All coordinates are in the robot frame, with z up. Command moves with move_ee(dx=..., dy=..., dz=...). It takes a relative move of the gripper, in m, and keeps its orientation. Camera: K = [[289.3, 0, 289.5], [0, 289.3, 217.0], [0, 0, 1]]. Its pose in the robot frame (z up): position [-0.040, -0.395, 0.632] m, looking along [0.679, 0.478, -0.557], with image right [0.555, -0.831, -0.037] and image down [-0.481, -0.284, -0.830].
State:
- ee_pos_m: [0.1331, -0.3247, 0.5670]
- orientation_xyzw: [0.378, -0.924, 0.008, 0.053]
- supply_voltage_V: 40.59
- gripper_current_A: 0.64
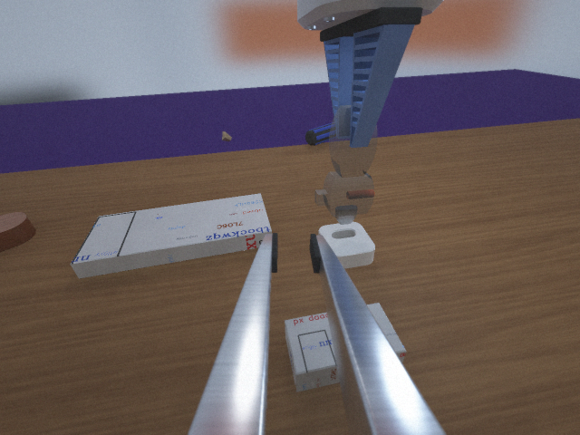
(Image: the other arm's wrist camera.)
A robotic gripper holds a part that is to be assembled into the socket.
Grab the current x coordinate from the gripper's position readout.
0.1331 m

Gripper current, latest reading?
0.64 A
